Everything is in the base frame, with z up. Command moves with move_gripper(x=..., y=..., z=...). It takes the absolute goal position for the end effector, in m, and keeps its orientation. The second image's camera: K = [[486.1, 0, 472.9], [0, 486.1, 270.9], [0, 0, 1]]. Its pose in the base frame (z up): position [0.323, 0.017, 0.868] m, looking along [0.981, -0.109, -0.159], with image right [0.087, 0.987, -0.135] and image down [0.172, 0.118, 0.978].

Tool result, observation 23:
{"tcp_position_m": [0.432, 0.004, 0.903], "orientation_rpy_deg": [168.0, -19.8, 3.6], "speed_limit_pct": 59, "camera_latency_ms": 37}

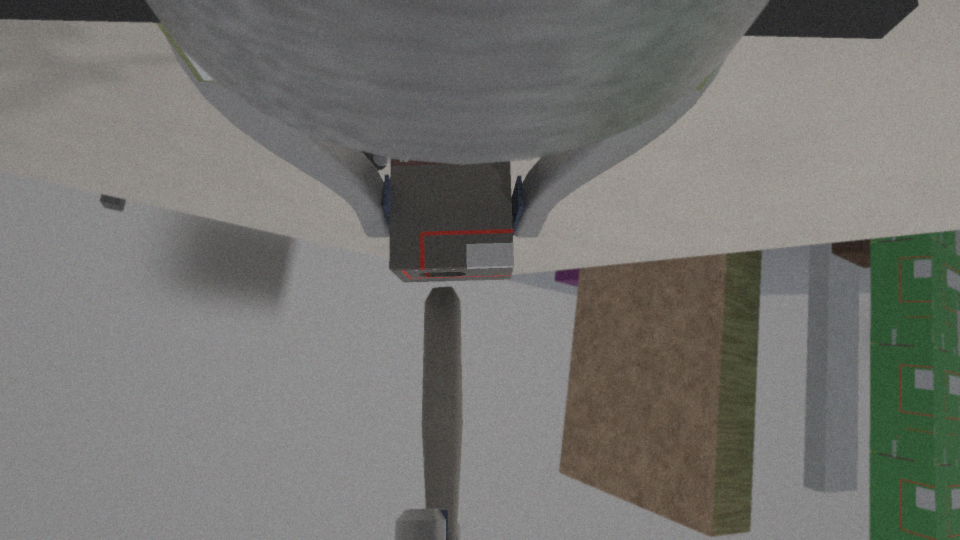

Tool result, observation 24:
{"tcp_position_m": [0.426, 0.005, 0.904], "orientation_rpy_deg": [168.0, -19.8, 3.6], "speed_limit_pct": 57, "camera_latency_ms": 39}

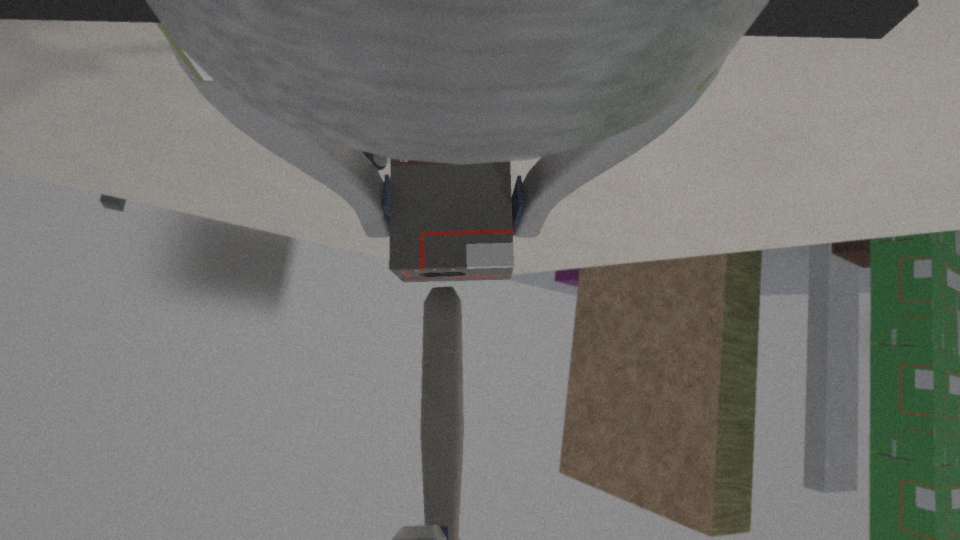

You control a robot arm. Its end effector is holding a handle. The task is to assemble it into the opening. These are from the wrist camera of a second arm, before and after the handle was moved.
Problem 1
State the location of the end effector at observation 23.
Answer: [0.432, 0.004, 0.903]
